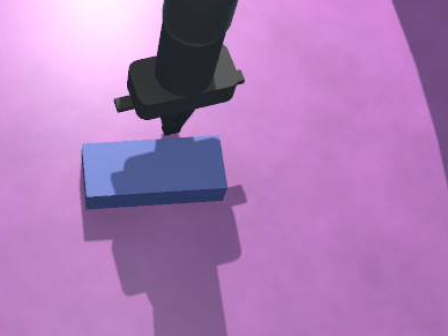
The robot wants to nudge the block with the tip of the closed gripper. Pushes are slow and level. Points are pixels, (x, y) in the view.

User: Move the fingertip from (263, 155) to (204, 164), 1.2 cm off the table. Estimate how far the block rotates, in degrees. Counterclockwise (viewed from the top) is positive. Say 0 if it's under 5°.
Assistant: 0
